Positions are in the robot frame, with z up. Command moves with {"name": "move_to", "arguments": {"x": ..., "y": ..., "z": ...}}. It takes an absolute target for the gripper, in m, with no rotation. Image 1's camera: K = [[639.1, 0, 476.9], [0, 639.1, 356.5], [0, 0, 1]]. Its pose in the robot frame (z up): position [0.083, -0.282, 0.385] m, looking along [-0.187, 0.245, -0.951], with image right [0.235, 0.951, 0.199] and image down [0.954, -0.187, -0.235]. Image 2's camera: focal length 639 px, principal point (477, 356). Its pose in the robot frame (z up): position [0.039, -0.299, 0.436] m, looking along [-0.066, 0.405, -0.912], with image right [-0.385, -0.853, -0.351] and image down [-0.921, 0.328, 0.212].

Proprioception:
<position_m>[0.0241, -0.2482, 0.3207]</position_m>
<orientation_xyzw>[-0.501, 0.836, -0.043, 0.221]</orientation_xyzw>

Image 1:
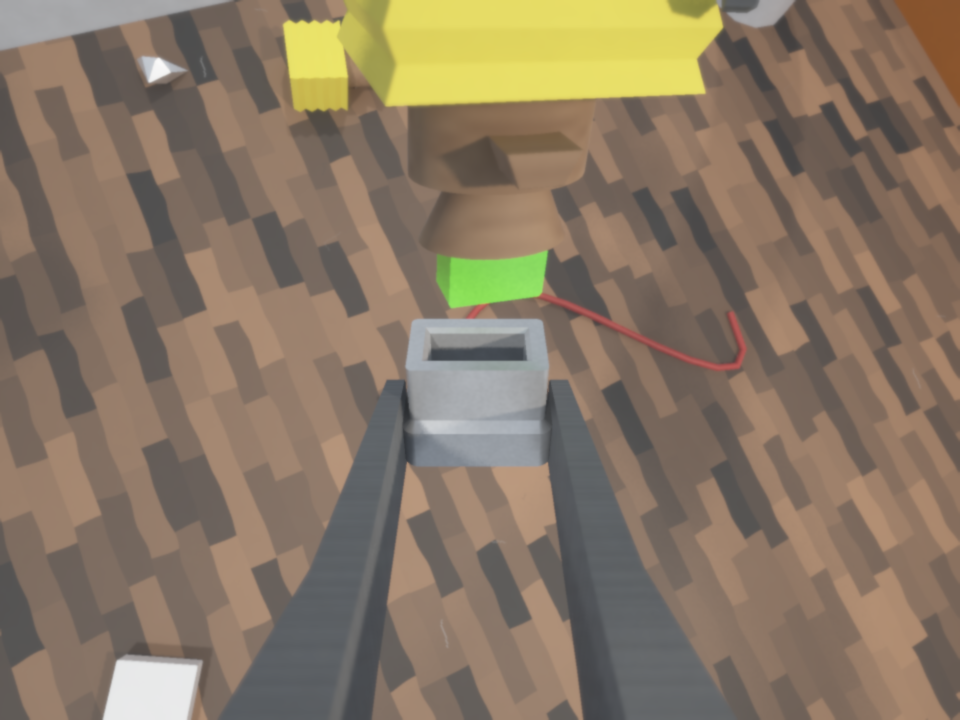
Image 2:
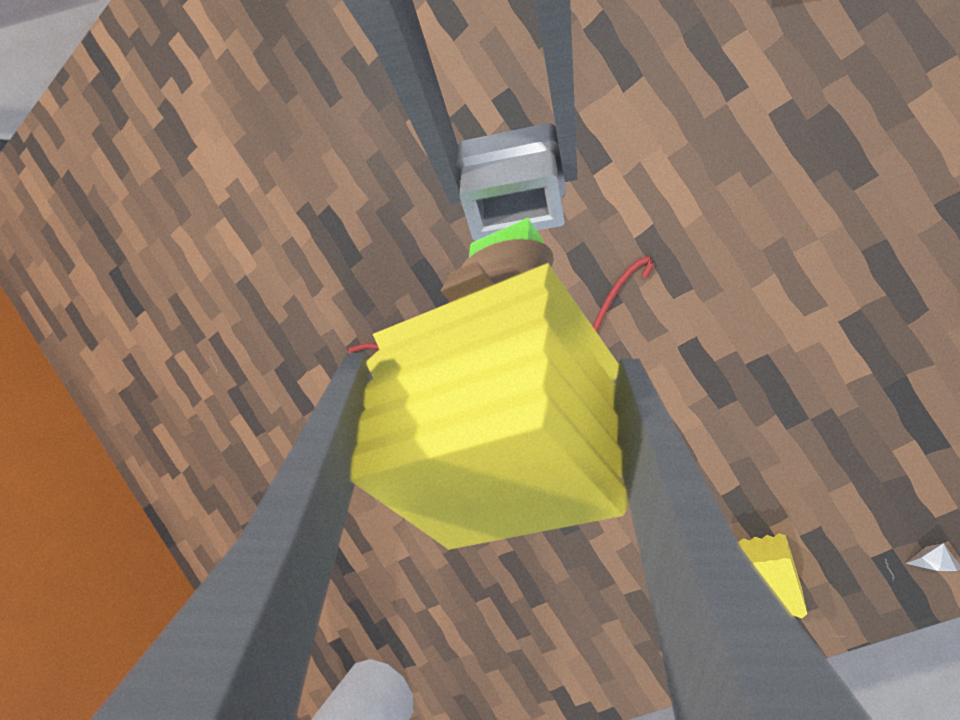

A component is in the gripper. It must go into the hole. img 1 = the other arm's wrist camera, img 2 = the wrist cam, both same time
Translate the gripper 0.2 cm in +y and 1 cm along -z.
{"name": "move_to", "arguments": {"x": 0.0241, "y": -0.2462, "z": 0.3107}}
